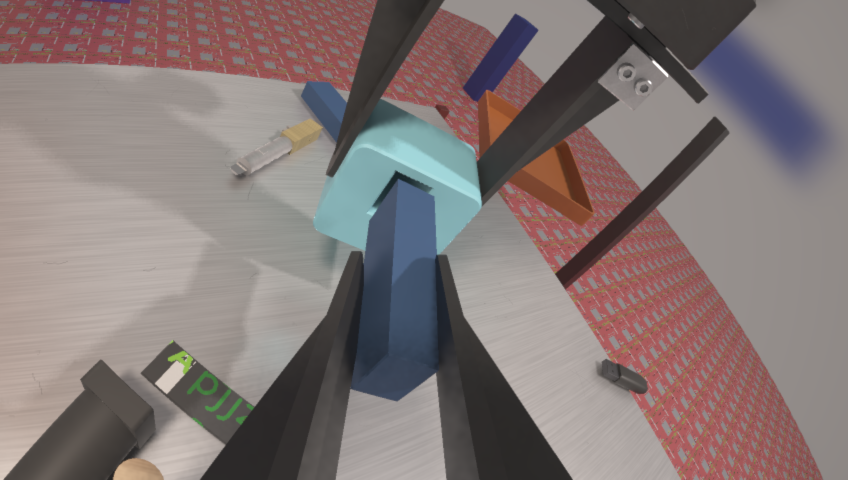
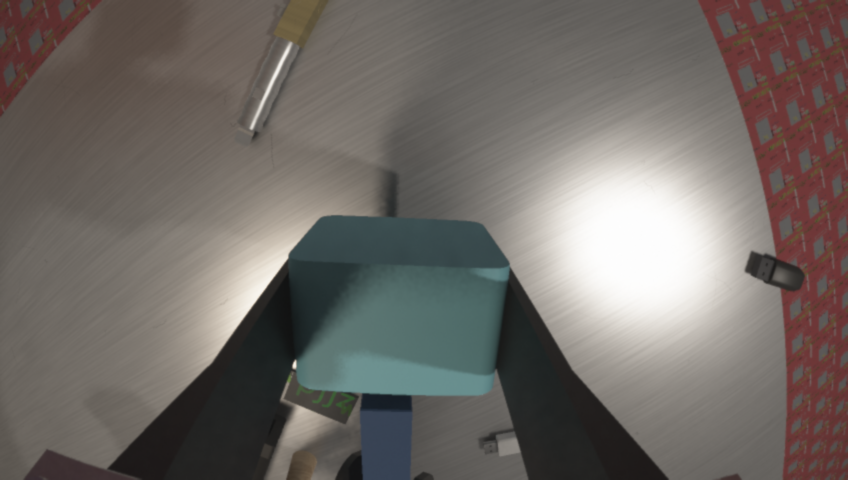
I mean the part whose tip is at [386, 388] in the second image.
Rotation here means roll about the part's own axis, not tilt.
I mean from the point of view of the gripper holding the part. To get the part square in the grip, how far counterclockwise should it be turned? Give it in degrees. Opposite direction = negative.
28
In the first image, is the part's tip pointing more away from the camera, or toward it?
Away
